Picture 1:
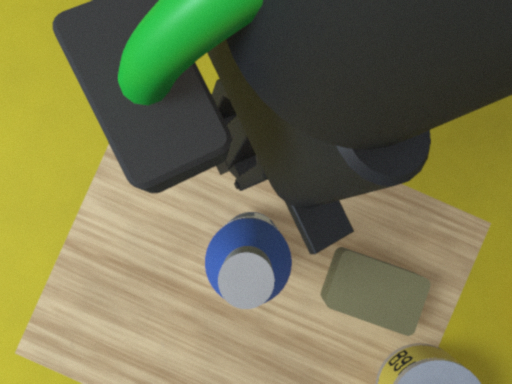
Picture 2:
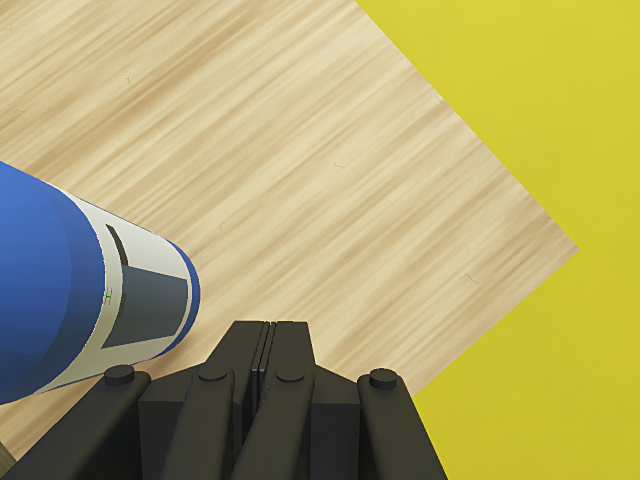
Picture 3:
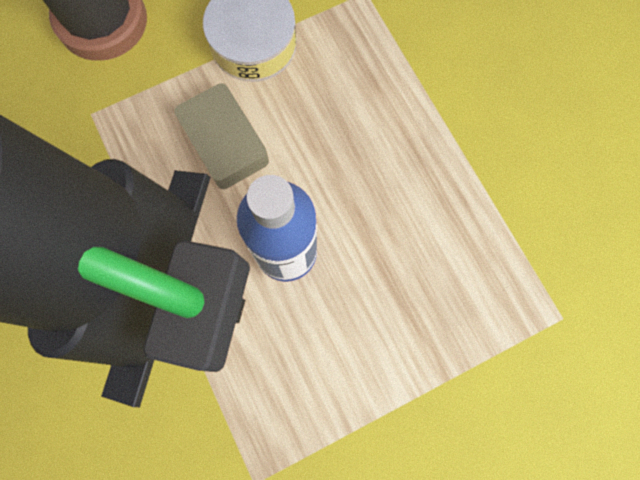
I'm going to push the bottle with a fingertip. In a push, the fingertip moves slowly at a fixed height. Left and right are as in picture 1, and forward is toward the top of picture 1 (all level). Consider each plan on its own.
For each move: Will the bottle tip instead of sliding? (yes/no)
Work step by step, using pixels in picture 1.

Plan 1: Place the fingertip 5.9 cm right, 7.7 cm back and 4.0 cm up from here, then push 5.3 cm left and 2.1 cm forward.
Center of mass: (249, 251)
Path: (325, 288) to (231, 250)
The push is 13.7 cm up, and the edge of the base is 2.8 cm past the center of mass.
Tipping takes table friction over about 0.2, and most tables have more.
Answer: yes

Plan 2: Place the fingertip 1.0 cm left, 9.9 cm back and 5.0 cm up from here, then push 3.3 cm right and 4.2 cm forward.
Center of mass: (249, 251)
Path: (200, 334) to (262, 254)
The push is 14.7 cm up, and the edge of the base is 2.8 cm past the center of mass.
Tipping takes table friction over about 0.2, and most tables have more.
Answer: yes
